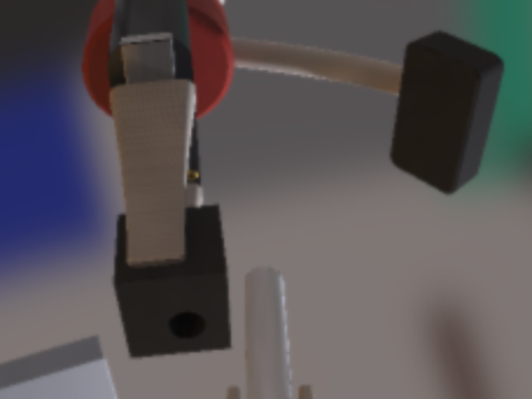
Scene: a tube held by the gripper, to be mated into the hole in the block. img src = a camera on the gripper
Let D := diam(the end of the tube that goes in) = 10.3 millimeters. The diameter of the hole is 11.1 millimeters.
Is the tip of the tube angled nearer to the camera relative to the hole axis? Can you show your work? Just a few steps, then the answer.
If it were straight, the tube would be seen about 42° from end-on
It's seen about 39° from end-on
Its back end leans 42 - 39 = 3° nearer to the camera, so its tip points further from the camera
=> no

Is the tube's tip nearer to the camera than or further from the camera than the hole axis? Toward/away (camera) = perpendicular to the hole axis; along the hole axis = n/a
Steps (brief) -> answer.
Tip at (263, 280), hole at (186, 325)
Gap along the axis ≈ 2.6 mm
Pushed straight in, it lands at (262, 273)
Its miss has a component of 42.2 px nearer to the camera
Scale that way ≈ 2.56 px/mm
Offset = 42.2 / 2.56 = 16.5 mm
=> nearer

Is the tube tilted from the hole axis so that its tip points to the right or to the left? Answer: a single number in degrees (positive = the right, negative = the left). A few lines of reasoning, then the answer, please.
Tip at (263, 280)
30 mm back along its center line: (267, 359)
If it were straight, that would be at (279, 363)
The difference has a component of 11.6 px to the left
At about 4.19 px/mm, that's 11.6 / 4.19 = 2.8 mm
Its back end leans asin(2.8 / 30) = 5° that way, so its tip points to the right
=> 5

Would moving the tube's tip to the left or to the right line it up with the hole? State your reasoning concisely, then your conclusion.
Tip at (263, 280), hole at (186, 325)
Gap along the axis ≈ 2.6 mm
Pushed straight in, it lands at (262, 273)
Its miss has a component of 81.2 px to the right
Scale that way ≈ 3.56 px/mm
Offset = 81.2 / 3.56 = 22.8 mm
=> left
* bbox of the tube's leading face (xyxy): [246, 266, 280, 293]
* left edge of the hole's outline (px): (168, 328)
